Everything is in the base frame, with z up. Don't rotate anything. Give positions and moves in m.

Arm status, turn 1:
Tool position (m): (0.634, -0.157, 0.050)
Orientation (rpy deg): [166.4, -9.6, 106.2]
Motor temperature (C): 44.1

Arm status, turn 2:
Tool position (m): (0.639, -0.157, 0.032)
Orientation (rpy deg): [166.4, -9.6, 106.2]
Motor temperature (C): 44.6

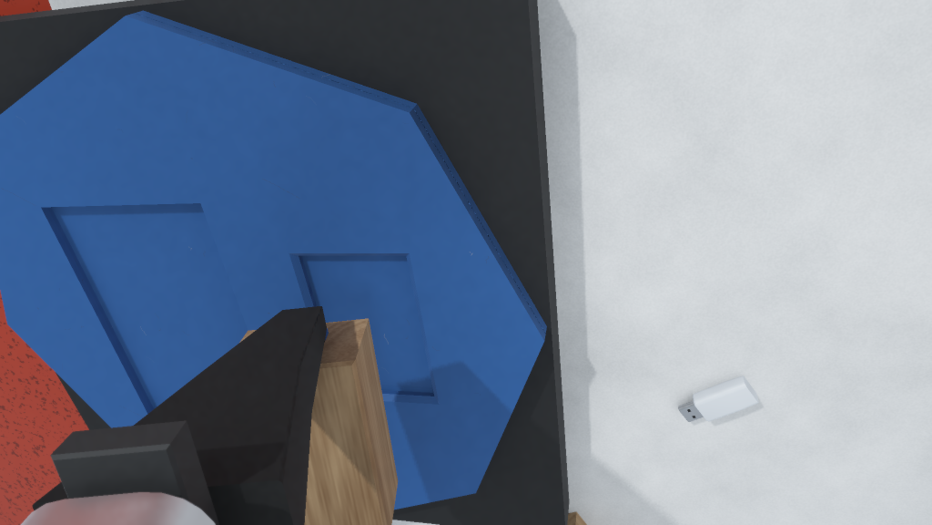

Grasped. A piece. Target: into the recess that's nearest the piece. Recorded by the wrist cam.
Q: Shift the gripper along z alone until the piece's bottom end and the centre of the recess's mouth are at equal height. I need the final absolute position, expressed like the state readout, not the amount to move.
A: (0.639, -0.157, -0.005)

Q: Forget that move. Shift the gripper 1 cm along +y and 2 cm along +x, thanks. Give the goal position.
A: (0.659, -0.147, 0.032)
